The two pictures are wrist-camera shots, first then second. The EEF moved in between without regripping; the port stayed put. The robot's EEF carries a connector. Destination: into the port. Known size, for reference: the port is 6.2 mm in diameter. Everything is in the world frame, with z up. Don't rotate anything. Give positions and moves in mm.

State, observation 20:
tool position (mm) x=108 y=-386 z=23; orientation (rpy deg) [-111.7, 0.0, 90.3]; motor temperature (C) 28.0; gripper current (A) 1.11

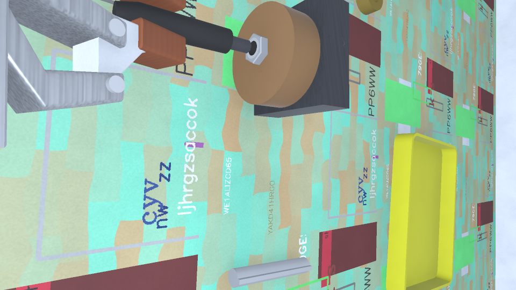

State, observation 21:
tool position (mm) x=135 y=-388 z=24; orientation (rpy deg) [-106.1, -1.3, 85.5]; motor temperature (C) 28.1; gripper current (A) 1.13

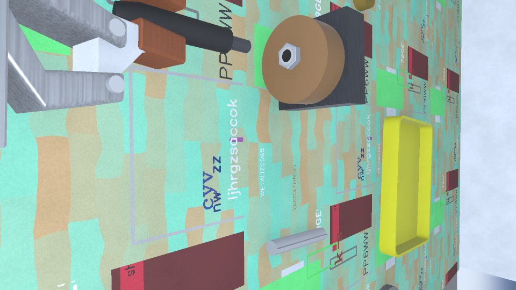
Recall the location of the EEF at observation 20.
x=108 y=-386 z=23
